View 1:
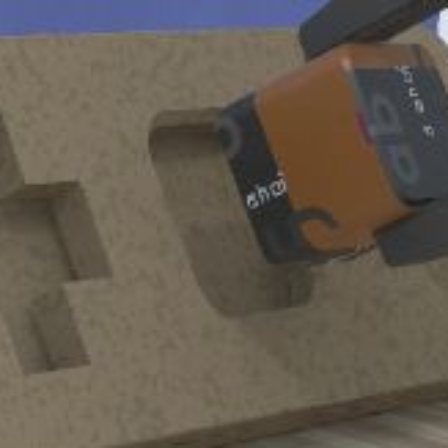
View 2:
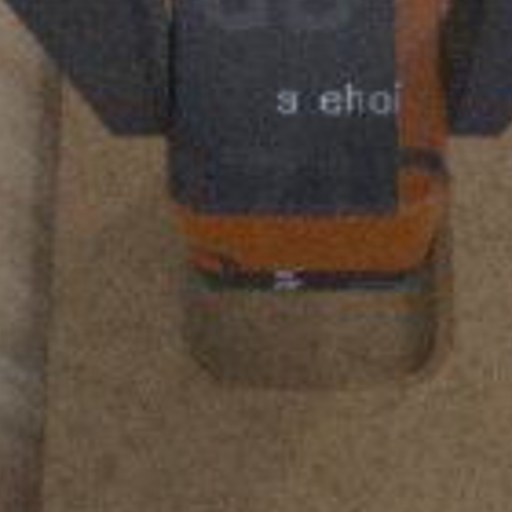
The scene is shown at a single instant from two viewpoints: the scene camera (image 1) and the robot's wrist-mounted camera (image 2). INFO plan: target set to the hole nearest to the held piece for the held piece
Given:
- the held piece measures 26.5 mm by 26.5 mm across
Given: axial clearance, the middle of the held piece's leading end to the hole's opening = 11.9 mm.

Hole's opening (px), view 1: (240, 212)
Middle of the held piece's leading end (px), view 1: (282, 187)
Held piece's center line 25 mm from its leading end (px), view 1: (410, 123)
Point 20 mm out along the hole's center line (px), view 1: (336, 162)
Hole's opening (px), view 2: (311, 254)
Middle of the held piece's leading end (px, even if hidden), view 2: (307, 183)
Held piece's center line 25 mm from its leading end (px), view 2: (306, 84)
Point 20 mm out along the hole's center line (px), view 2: (312, 190)
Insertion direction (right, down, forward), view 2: [0.00, 0.21, 0.98]
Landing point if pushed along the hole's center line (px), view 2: (307, 221)
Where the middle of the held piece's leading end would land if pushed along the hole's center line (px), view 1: (225, 217)
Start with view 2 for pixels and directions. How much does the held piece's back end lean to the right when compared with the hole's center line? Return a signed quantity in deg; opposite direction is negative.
-0.1
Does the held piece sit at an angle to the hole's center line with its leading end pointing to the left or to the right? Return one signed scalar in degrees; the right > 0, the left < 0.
+0.1
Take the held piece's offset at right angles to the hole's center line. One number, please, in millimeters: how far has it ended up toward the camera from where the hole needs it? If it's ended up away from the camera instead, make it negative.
-4 mm
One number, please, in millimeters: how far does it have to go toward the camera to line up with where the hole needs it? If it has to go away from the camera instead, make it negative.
+4 mm
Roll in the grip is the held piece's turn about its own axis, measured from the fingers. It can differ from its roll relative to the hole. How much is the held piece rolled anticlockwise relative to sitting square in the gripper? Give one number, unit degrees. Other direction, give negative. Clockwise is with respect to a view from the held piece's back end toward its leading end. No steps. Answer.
0.0
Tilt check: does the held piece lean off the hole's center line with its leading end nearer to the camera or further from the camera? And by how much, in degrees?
Further, 1.5°
